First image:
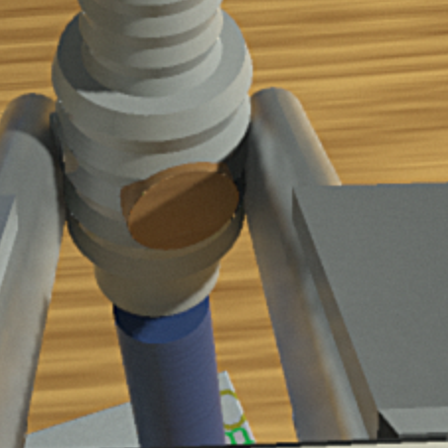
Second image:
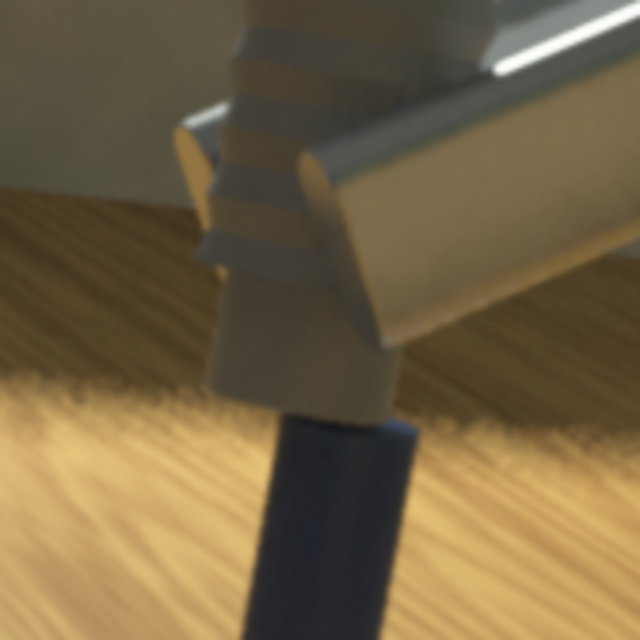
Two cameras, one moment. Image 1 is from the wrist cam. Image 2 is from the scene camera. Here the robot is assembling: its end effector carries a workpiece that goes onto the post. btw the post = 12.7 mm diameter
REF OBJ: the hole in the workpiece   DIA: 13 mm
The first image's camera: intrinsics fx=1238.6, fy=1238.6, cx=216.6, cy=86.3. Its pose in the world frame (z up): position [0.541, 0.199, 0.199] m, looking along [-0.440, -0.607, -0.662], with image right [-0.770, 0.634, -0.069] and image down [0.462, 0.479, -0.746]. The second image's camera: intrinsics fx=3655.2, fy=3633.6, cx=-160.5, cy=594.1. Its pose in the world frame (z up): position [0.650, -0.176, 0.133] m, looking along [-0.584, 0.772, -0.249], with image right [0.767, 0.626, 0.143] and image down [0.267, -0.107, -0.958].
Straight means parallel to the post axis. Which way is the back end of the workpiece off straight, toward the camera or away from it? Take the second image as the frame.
Away from the camera, by 5.5°.

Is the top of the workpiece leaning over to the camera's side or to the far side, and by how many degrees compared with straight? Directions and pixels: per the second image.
To the far side, 5.5 degrees.

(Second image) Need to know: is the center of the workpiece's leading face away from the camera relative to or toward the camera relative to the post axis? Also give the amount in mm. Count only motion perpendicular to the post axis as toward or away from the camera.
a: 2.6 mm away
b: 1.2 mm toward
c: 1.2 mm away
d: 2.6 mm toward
d

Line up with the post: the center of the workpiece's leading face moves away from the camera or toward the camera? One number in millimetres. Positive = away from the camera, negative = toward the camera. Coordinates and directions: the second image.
+2.6

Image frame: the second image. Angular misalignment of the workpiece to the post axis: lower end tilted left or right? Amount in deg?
Left, 0.3 degrees

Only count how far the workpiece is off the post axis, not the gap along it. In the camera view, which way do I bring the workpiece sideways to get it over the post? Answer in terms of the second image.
To the right

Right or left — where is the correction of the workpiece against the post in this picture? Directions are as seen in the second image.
Right
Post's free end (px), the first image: (160, 303)
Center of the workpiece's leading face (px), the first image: (156, 265)
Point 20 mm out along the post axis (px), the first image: (144, 198)
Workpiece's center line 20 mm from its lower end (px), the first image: (154, 164)
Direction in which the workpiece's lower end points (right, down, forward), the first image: [-0.02, 0.72, 0.69]
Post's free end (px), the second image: (350, 421)
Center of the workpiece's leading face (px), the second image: (295, 406)
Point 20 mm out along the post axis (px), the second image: (390, 204)
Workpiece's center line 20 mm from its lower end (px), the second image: (336, 187)
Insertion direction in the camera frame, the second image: [-0.14, 0.96, 0.25]
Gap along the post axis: 0.9 mm
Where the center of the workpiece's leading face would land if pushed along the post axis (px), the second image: (293, 416)
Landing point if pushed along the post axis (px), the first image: (157, 270)
